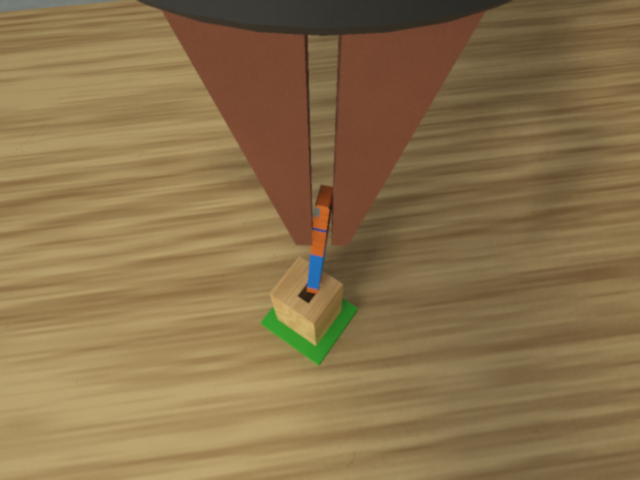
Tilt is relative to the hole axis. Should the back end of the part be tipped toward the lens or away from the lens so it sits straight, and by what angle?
Toward the lens, 4°

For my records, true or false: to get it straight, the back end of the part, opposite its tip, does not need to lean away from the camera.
True

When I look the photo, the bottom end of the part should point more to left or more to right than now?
right

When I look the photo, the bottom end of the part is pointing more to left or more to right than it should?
left

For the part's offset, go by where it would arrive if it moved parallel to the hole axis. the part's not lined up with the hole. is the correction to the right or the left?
to the left

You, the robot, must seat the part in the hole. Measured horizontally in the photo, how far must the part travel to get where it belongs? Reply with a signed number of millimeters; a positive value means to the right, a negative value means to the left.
-2 mm

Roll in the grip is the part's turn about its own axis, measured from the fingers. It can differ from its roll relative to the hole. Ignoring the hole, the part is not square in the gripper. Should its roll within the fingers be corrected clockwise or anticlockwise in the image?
Anticlockwise

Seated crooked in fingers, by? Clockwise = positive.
+12°

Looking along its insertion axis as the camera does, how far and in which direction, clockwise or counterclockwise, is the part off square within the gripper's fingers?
It's 12° clockwise off square in the fingers.

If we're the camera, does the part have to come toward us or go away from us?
toward us

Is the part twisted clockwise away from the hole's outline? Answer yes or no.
No

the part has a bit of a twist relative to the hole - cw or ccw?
ccw

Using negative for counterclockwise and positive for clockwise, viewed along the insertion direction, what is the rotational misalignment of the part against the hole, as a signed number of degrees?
-23°
